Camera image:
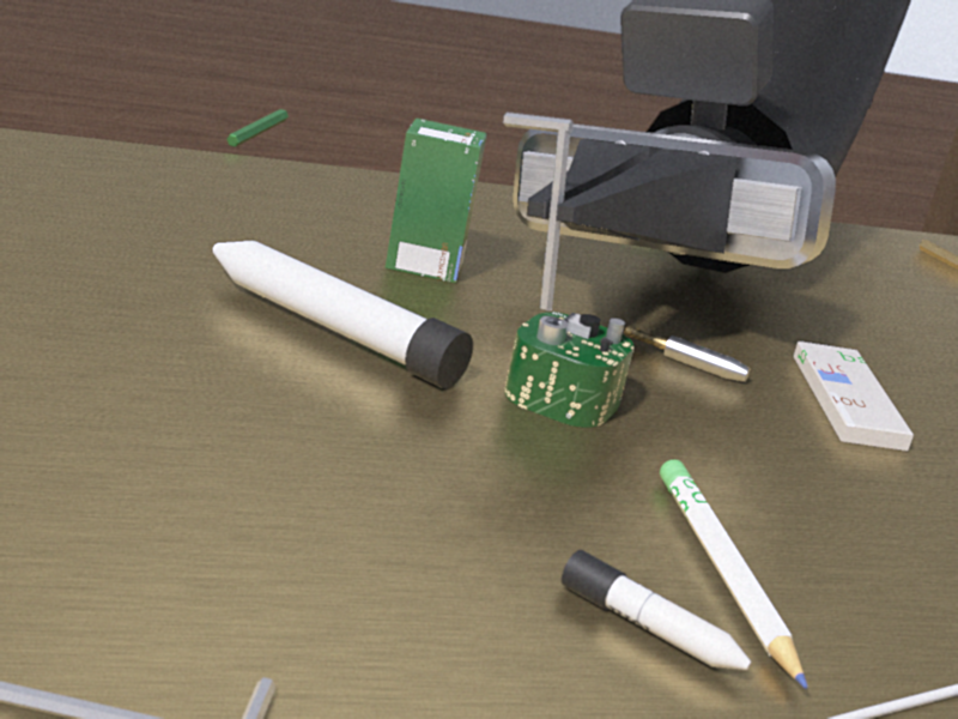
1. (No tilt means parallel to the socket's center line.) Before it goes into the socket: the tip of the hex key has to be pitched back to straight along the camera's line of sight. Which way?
Away from the lens

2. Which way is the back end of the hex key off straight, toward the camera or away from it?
Away from the camera, by 12°.

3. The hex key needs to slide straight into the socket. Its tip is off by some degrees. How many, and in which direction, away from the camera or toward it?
12 degrees, toward the camera.

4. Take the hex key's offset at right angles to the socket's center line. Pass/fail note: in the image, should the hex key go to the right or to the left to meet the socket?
To the right

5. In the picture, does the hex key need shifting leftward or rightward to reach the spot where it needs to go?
It needs shifting rightward.

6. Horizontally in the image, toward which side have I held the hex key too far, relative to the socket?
The left.

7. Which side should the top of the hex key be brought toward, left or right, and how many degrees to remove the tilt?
Right, 6°

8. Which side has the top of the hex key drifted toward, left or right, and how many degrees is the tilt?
Left, 6°

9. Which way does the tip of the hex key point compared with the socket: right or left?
Right

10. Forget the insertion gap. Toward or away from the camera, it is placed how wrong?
Too much toward the camera

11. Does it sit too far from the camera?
No.

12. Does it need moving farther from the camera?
Yes.
